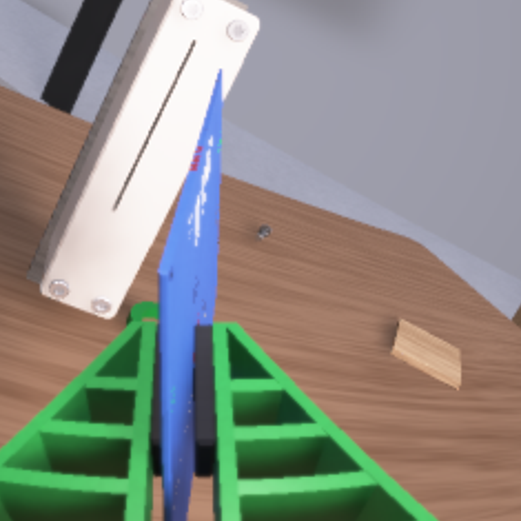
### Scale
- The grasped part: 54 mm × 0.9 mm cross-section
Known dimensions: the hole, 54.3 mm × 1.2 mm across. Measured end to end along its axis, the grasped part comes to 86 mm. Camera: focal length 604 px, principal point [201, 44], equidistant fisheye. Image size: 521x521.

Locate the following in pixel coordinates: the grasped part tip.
[218, 186]
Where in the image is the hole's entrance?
[152, 129]
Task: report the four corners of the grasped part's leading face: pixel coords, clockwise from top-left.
[218, 74], [223, 74], [216, 283], [213, 283]
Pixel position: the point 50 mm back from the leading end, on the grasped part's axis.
[198, 308]
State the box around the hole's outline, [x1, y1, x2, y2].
[112, 43, 195, 209]
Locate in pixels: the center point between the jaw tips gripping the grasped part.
[184, 344]
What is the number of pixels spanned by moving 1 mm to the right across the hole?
3.6
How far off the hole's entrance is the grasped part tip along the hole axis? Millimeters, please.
34.9 mm
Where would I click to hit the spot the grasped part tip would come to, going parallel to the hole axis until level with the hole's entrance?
[199, 140]
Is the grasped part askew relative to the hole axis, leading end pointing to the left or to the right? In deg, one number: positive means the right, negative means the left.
12
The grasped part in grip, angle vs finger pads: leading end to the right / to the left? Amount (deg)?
Right, 6°
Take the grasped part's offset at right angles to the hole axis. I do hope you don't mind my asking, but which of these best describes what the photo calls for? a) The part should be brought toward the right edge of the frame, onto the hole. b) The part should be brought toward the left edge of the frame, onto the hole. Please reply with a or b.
b
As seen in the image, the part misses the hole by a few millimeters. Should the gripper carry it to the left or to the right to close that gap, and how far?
To the left, 11.4 mm
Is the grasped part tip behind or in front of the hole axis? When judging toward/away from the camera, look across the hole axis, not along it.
Behind
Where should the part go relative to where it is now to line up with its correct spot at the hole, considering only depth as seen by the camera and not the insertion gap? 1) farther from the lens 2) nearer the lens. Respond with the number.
2
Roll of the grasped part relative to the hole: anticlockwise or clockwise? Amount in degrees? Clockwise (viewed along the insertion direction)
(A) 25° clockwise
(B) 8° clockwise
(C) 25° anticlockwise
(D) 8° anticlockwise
C
